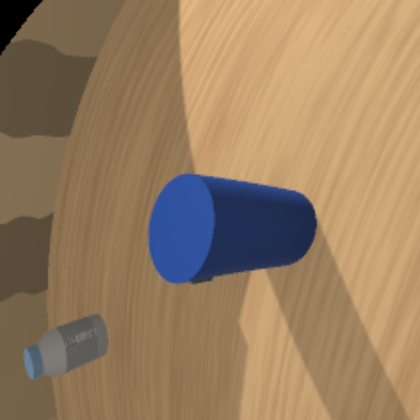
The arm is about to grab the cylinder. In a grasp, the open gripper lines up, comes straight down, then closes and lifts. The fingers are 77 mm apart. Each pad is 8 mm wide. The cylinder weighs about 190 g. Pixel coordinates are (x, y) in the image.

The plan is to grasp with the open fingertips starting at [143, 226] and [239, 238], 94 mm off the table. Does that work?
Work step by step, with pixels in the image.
Way in: clear.
The fingers overlap it by 4 mm from their tips.
Width at the pads: 52 mm
Once gripped, the pads press on it head-on.
Weight: about 190 g
Center of mass: [239, 227], 1 mm horizontally from the middle of where it's gripped
The pads can hold that.
Answer: Yes.
